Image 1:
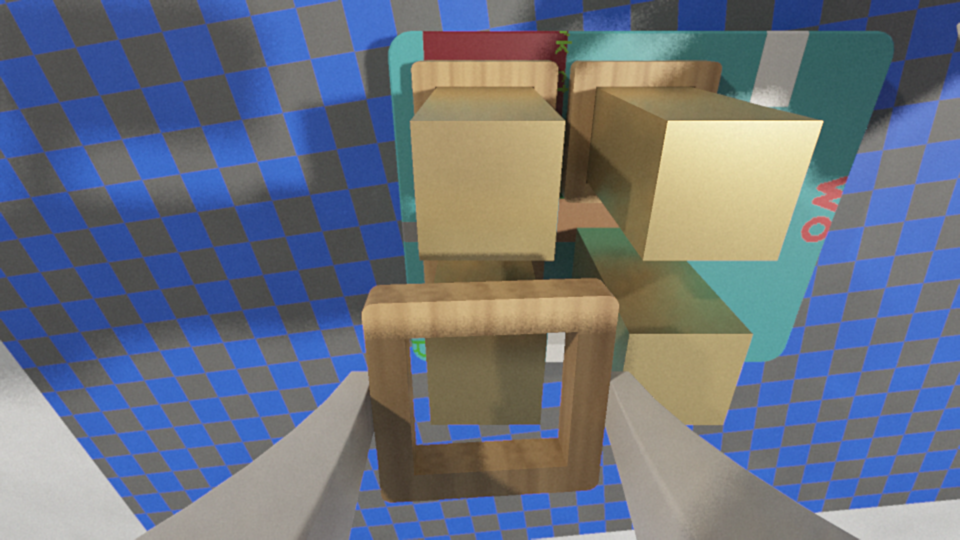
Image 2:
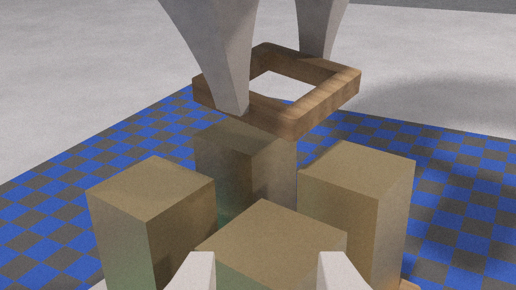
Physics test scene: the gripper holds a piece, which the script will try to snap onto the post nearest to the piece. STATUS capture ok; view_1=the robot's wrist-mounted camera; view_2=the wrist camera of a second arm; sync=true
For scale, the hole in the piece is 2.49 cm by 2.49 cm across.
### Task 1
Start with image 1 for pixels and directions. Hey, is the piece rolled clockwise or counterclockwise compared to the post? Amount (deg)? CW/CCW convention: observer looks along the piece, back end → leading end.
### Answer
0.0 degrees
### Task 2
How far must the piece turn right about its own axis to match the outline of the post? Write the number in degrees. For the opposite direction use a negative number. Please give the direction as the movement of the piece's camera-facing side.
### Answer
0.0
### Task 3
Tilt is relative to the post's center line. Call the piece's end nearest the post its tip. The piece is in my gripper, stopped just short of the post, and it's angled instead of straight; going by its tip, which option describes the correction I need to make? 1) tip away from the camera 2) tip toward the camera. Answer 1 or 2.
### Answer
2
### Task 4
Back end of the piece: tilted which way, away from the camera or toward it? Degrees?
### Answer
Toward the camera, 6.0°
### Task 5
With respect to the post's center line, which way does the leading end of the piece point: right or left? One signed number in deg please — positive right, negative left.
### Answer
-4.3
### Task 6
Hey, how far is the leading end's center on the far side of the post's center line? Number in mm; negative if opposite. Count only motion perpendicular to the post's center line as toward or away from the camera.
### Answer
-13.2
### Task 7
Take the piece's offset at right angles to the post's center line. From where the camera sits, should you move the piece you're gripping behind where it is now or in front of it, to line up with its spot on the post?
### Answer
Behind
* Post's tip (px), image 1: (485, 382)
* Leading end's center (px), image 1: (488, 381)
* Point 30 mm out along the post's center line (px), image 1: (487, 516)
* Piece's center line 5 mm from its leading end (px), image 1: (490, 399)
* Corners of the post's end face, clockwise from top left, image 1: (424, 334), (547, 334), (540, 424), (430, 424)
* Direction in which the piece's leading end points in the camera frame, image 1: [-0.07, -0.36, 0.93]
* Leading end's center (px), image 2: (277, 96)
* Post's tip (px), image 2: (245, 130)
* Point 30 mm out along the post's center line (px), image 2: (240, 39)
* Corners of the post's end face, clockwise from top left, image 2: (192, 135), (240, 110), (296, 126), (251, 155)
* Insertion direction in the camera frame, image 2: [0.03, 0.89, 0.46]
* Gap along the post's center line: 15.1 mm
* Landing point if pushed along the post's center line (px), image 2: (277, 141)
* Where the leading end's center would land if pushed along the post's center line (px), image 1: (486, 329)
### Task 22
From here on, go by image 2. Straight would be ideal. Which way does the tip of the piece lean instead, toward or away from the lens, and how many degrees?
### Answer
Away from the lens, 7.0°
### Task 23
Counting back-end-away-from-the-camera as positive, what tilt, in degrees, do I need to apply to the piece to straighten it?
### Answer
7.0 degrees
